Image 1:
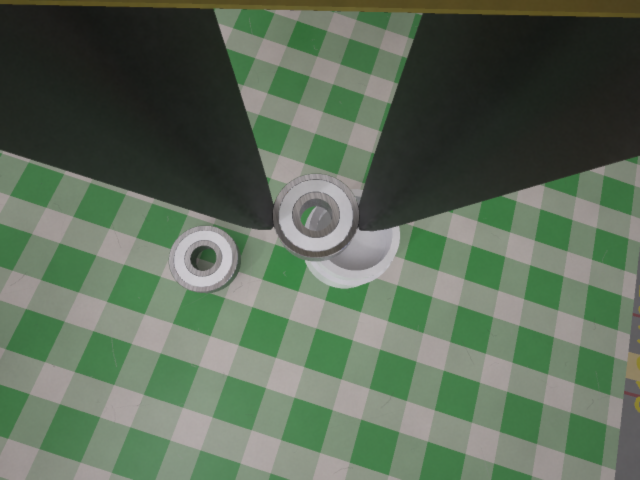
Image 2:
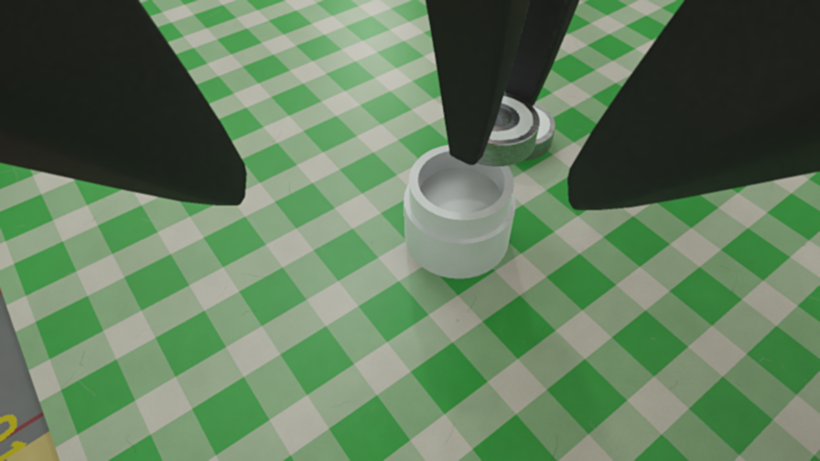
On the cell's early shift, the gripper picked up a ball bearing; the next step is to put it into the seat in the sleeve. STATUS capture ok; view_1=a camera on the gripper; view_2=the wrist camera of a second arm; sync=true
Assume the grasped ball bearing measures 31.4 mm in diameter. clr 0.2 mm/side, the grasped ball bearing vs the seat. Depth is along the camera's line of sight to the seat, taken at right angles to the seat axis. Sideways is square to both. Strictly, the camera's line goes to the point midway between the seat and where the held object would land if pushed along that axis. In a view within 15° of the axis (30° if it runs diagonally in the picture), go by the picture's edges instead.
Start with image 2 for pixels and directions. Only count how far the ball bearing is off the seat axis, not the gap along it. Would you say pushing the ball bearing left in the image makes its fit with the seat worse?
No
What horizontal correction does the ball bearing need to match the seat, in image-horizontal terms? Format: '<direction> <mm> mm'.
left 9 mm
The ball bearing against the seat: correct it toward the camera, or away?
toward the camera
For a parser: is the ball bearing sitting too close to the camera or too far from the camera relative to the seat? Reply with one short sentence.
It is too far from the camera.
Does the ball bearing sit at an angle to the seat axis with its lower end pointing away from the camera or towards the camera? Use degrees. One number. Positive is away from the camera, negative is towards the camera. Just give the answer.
-3.2
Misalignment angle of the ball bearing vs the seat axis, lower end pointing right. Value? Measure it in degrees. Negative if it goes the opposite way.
-1.0
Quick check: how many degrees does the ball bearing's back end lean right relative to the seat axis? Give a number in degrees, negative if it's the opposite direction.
1.0
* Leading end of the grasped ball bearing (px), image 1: (315, 221)
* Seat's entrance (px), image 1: (354, 232)
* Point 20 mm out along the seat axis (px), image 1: (364, 219)
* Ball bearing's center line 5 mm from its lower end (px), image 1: (316, 217)
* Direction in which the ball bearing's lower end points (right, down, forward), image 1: [-0.01, 0.19, 0.98]
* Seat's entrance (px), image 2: (461, 179)
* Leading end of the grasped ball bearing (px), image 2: (492, 137)
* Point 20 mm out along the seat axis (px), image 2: (464, 138)
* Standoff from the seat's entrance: 9 mm
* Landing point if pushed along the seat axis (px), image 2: (489, 156)
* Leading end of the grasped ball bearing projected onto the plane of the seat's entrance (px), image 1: (314, 226)
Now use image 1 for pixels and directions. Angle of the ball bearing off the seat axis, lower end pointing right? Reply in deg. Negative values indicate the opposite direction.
2.7
